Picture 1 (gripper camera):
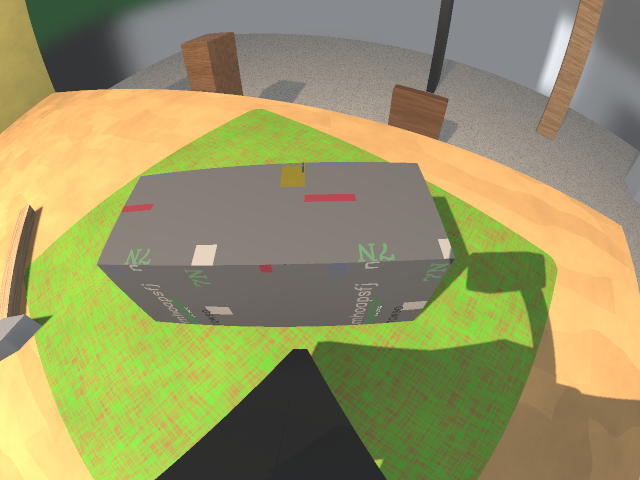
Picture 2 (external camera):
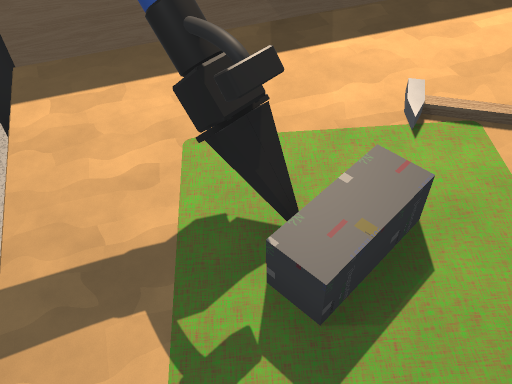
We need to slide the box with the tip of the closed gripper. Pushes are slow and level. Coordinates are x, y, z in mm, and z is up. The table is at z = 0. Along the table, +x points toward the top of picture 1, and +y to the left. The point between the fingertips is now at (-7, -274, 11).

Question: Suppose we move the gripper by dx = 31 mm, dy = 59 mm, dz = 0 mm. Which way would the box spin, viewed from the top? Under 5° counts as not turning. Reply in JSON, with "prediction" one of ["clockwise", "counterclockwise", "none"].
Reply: {"prediction": "clockwise"}

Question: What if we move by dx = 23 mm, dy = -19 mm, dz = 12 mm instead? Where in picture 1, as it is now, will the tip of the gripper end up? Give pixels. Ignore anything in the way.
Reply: (338, 308)

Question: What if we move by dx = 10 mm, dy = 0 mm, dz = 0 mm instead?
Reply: (301, 340)

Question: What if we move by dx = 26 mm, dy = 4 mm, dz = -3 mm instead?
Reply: (295, 314)

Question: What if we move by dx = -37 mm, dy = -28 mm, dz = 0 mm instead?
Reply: (360, 431)

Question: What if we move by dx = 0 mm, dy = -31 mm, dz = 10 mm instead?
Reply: (367, 354)
